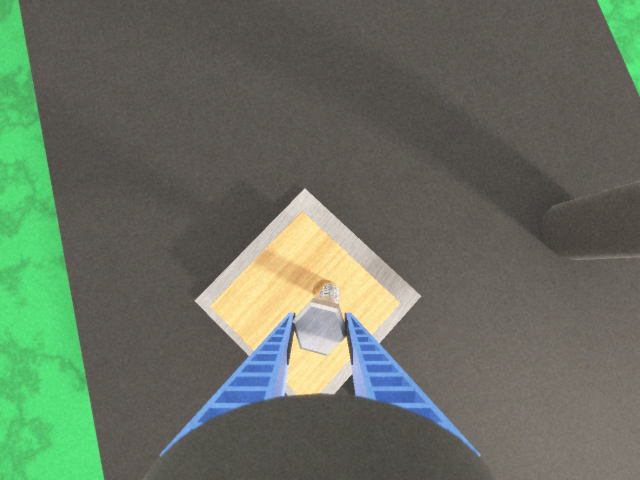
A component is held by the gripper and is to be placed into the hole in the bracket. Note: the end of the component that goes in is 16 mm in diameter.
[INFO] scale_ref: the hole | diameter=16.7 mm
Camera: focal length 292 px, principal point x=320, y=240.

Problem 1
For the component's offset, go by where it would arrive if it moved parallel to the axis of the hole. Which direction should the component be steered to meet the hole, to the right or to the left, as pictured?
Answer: It should be steered to the left.

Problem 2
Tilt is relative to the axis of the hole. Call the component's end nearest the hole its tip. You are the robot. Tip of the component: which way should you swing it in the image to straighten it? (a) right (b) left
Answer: b

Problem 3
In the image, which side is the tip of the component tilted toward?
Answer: Right

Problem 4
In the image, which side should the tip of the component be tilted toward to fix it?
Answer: Left

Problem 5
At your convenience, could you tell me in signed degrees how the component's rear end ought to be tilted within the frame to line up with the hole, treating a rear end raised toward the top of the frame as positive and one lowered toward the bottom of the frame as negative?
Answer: +9°
